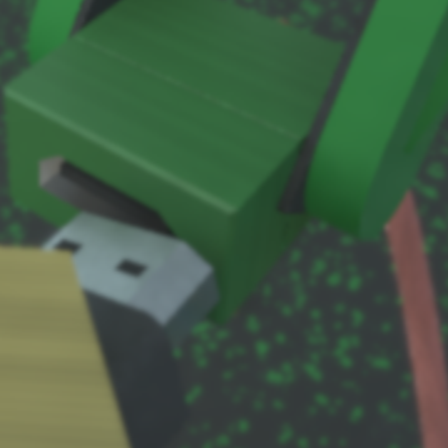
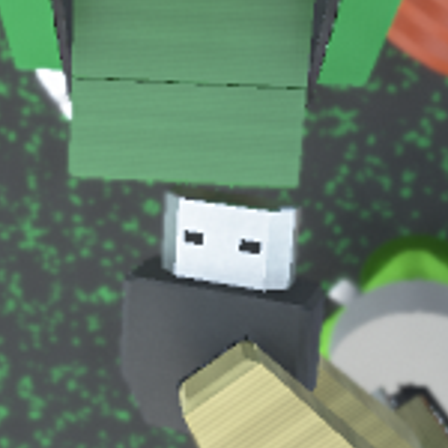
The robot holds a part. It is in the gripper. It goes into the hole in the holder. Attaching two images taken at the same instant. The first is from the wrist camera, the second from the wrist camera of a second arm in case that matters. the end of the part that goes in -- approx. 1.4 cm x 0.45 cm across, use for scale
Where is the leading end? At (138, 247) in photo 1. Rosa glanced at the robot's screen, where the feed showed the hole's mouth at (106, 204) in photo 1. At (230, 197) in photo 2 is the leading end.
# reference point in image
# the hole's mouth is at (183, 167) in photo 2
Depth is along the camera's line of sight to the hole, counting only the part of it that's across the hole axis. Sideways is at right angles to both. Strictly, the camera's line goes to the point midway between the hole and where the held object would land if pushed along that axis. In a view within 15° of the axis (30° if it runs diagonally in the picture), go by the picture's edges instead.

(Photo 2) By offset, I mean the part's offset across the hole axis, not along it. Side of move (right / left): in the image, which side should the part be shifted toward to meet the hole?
Left
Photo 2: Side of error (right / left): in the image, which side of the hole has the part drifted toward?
Right
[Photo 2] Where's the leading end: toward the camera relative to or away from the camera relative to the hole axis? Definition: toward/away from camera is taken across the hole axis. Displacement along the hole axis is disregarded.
toward
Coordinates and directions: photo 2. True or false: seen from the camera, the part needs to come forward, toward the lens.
False
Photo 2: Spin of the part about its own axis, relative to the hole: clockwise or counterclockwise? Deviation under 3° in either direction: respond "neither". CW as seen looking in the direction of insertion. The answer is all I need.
counterclockwise
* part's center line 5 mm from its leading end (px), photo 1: (99, 287)
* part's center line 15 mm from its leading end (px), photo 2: (221, 330)
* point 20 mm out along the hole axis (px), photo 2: (172, 344)
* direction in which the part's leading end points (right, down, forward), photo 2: [0.03, -0.96, -0.28]
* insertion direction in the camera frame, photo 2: [0.03, -0.96, -0.28]
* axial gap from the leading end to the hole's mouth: 2.8 mm
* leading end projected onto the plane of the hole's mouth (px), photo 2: (232, 172)
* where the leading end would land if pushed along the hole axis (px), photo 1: (158, 227)
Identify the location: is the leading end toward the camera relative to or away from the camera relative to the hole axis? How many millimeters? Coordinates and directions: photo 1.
toward, 3.1 mm
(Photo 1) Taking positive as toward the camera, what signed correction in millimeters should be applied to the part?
-3.1 mm
